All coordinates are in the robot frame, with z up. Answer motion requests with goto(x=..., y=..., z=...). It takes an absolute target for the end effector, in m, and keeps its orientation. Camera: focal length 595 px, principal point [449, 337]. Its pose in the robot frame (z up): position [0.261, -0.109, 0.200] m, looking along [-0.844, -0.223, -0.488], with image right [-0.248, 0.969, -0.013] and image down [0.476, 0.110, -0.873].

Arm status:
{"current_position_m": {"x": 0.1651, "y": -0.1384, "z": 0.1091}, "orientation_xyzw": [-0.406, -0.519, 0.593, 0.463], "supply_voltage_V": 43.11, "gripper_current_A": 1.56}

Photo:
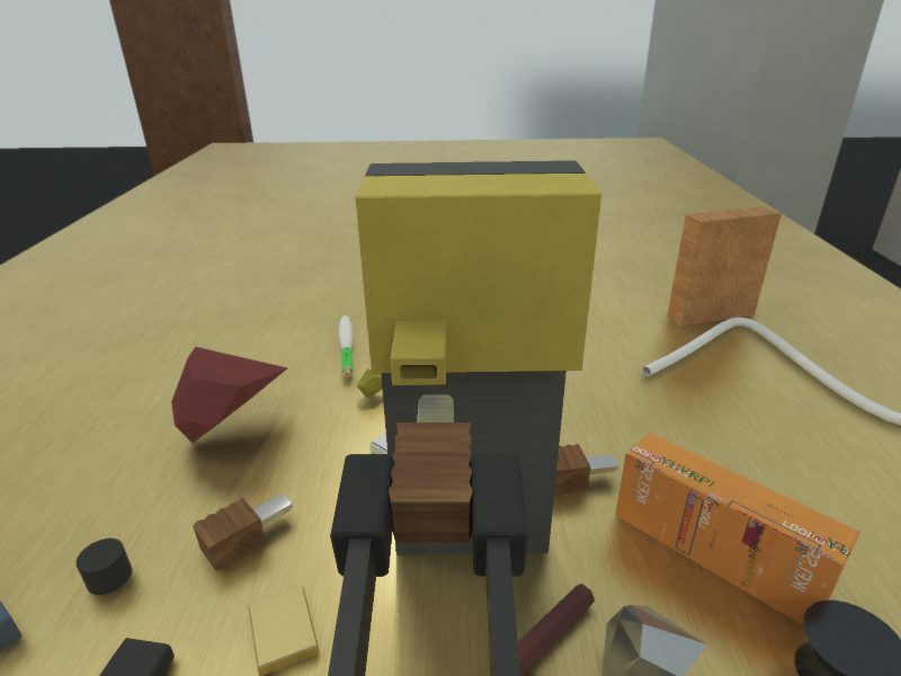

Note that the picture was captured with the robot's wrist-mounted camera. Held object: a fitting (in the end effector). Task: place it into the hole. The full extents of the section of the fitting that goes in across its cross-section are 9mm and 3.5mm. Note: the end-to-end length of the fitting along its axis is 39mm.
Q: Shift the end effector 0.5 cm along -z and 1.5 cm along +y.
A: goto(x=0.1651, y=-0.1234, z=0.1041)
